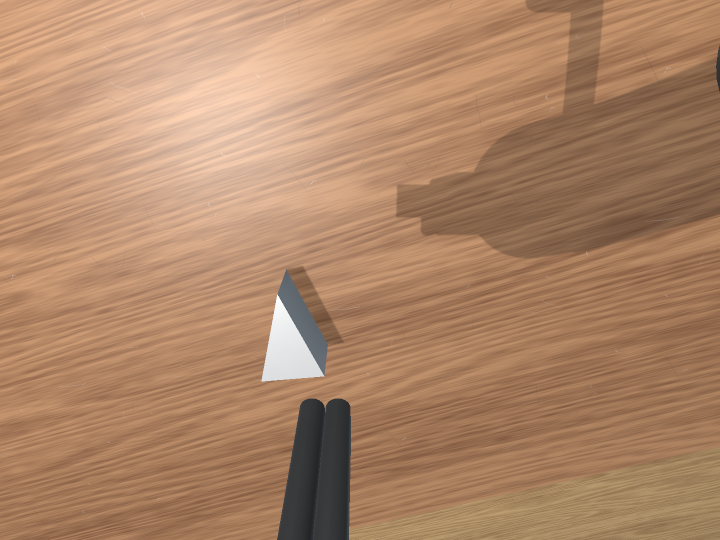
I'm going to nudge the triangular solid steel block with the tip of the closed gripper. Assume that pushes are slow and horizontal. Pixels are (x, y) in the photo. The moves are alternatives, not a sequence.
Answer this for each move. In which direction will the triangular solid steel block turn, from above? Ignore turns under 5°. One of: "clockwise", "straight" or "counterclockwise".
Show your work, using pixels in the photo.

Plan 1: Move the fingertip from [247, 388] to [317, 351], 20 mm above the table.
Center of mass: [291, 336]
Looking along the push, its line passes 19 mm right of the center of mass.
Pushing on the right turns it counterclockwise.
Answer: counterclockwise

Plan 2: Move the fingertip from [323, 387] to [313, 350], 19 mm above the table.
Center of mass: [291, 336]
Looking along the push, its line passes 11 mm right of the center of mass.
Pushing on the right turns it counterclockwise.
Answer: counterclockwise

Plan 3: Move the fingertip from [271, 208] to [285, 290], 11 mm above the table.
Center of mass: [291, 336]
Looking along the push, its line passes 1 mm right of the center of mass.
That leaves almost no lever to turn it.
Answer: straight
